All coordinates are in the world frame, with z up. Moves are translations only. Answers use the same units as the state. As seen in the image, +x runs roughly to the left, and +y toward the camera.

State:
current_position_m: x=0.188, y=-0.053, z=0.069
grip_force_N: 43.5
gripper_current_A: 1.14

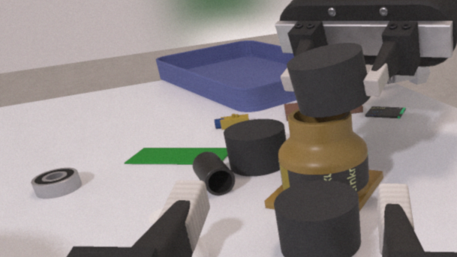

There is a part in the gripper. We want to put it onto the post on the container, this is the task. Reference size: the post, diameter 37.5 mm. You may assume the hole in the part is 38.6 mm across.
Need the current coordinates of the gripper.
x=0.188, y=-0.053, z=0.069
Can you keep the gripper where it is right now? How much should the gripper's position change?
x=0.000, y=0.000, z=0.000
